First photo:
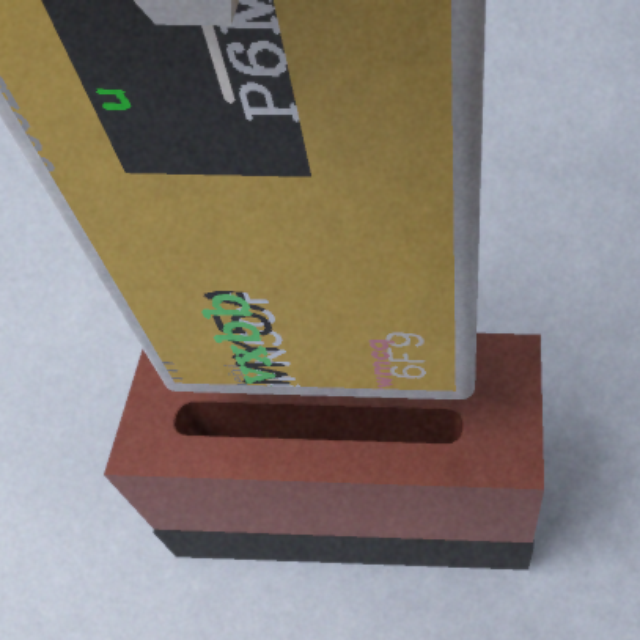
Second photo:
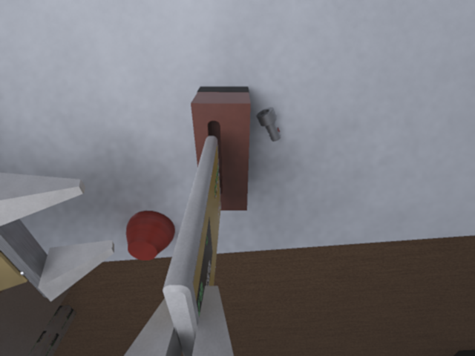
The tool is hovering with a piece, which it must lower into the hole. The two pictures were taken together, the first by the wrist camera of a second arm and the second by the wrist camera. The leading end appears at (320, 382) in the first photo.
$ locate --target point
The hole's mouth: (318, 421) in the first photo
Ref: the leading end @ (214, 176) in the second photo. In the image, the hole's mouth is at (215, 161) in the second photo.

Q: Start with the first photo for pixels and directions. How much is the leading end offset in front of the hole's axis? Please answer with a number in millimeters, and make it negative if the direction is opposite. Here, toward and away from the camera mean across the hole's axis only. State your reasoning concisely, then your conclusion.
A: The first photo: leading end at (320, 382), hole at (318, 421)
The second photo: leading end at (214, 176), hole at (215, 161)
Let g be the gap along the axis, d the offset away from the first photo's camera, and s the offset to the right in the first photo
s ≈ 3.2 mm
In the first photo it looks 8.3 mm out along the axis: 0.51 g + 0.86 d - 0.01 s = 8.3
In the second photo it looks 12.1 mm out along the axis: 0.49 g - 0.47 d + 0.73 s = 12.1
Solving: g = 18.6 mm, d = -1.4 mm
Answer: 1.4
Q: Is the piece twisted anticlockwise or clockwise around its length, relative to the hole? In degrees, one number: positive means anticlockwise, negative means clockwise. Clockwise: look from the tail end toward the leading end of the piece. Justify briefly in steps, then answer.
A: Across its leading end, its midline runs from (175, 378) to (467, 386)
Matched to the hole, that would run from (175, 378) to (467, 387)
So it's rolled about 0°
Answer: 0
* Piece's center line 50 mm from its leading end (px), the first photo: (276, 230)
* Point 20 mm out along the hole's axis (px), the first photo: (304, 378)
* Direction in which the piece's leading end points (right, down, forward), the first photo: [0.01, 0.53, 0.85]
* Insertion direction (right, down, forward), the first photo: [0.01, 0.53, 0.85]
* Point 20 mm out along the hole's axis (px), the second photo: (213, 173)
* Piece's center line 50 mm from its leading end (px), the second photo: (207, 220)
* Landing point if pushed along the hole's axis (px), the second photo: (216, 164)
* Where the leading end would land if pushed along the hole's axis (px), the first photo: (332, 421)
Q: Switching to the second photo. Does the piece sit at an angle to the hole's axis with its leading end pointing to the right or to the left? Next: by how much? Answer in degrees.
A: 0°
